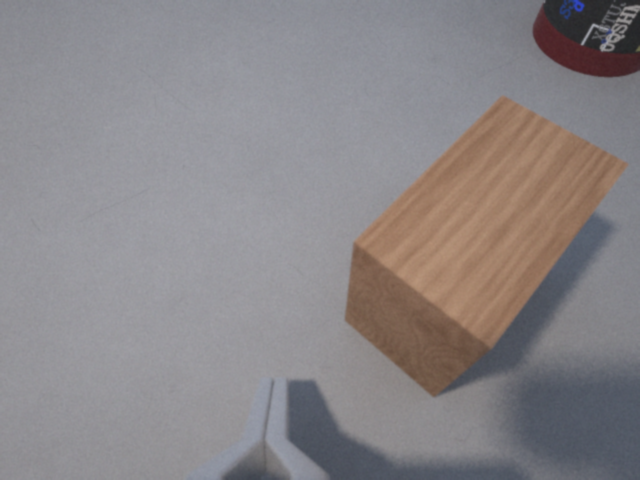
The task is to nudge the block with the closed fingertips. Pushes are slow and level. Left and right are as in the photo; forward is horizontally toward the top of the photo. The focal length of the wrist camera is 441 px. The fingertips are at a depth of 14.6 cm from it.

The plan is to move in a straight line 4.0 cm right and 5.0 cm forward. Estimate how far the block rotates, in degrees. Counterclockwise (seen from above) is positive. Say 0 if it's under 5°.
-21
